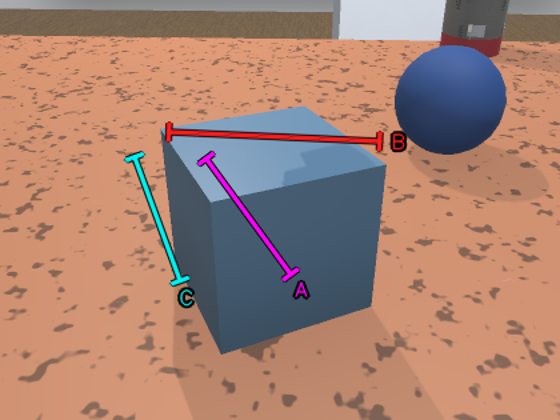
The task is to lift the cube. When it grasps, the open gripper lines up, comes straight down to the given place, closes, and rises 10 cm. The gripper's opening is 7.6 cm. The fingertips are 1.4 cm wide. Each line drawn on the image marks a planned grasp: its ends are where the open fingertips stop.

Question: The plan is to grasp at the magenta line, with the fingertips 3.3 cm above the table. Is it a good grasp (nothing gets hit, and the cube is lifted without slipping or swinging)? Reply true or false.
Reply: true
